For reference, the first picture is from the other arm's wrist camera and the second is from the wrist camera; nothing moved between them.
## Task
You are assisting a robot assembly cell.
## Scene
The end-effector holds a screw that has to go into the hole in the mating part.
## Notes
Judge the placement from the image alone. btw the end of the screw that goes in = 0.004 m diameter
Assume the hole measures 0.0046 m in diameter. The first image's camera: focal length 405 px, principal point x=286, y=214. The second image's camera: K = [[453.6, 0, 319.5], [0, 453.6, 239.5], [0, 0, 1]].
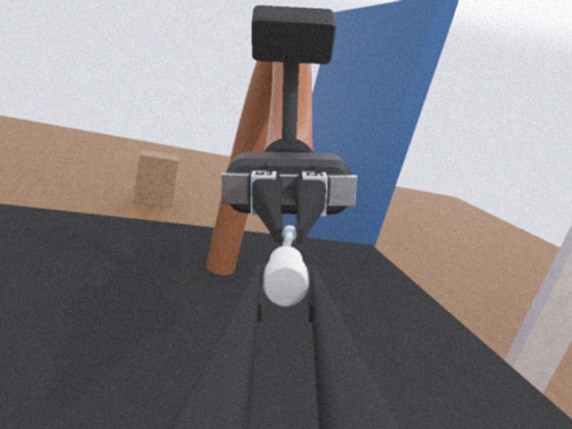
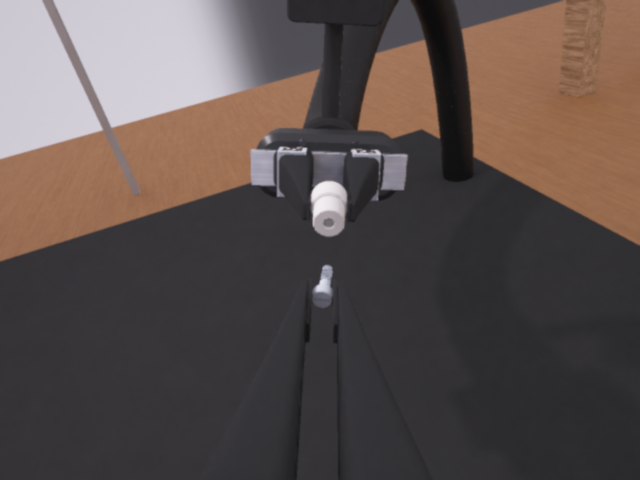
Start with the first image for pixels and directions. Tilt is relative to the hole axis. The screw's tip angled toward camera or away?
away

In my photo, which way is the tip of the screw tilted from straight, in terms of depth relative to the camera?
Away from the camera

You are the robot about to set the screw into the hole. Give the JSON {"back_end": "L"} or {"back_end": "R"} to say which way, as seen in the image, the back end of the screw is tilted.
{"back_end": "R"}

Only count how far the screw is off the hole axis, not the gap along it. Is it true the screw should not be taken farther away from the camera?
Yes

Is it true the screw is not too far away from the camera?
No

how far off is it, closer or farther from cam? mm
farther, 4.4 mm
